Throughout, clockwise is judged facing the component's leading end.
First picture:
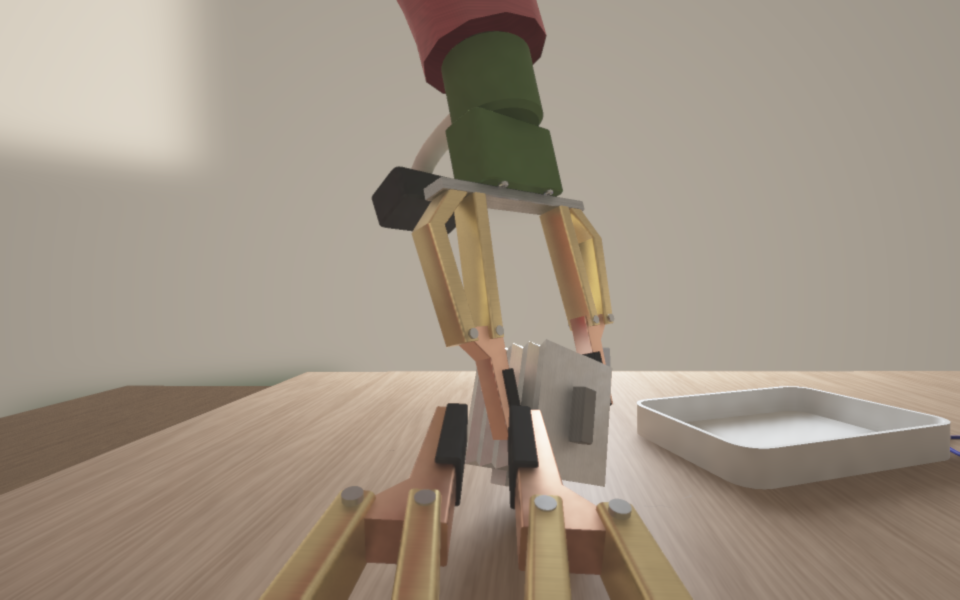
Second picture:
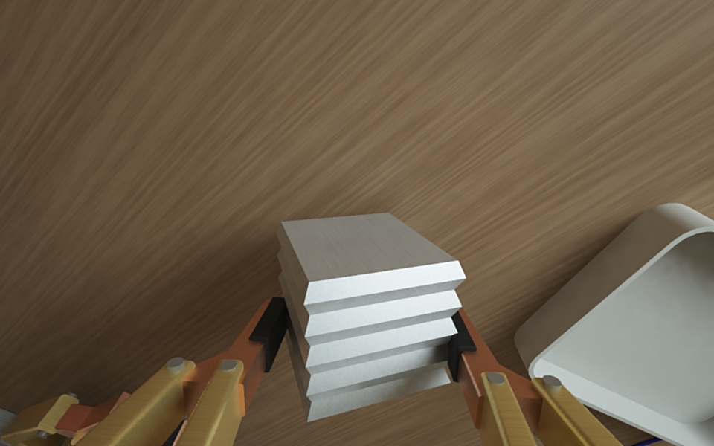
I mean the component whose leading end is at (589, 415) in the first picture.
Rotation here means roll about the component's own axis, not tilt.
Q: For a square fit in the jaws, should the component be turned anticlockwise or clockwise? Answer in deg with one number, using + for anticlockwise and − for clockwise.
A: 21.9

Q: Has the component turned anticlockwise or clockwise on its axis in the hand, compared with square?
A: clockwise
